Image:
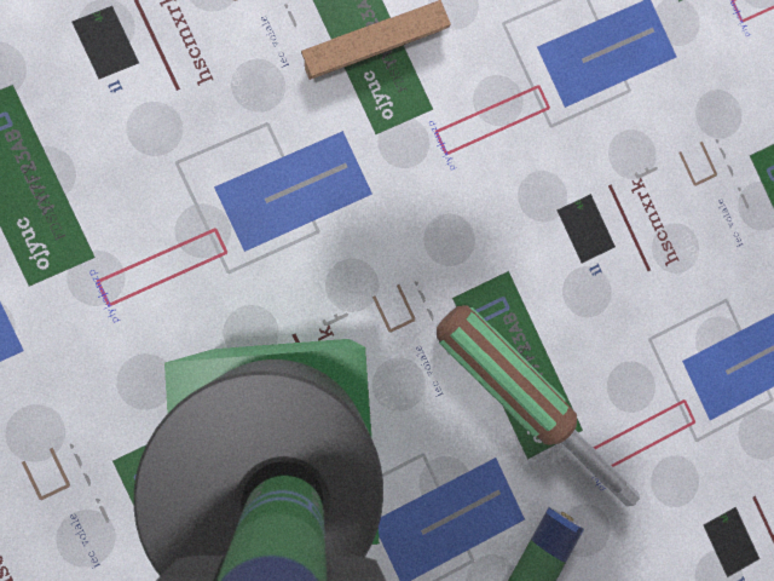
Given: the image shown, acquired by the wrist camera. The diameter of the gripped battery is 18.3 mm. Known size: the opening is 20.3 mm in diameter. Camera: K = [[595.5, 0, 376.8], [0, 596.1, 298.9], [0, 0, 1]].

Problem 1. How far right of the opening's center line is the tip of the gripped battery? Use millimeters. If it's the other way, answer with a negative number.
0.8

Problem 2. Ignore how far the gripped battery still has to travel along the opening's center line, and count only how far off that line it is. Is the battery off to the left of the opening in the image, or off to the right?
It's off to the right.
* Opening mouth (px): [282, 505]
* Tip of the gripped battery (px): [283, 515]
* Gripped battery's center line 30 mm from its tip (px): [275, 569]
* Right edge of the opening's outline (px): [323, 510]
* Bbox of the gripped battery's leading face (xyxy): [243, 475, 323, 555]
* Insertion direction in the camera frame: [-0.11, 0.04, 0.99]
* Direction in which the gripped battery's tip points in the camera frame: [-0.11, 0.04, 0.99]
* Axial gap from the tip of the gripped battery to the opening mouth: 8.0 mm
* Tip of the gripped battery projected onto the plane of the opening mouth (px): [285, 504]
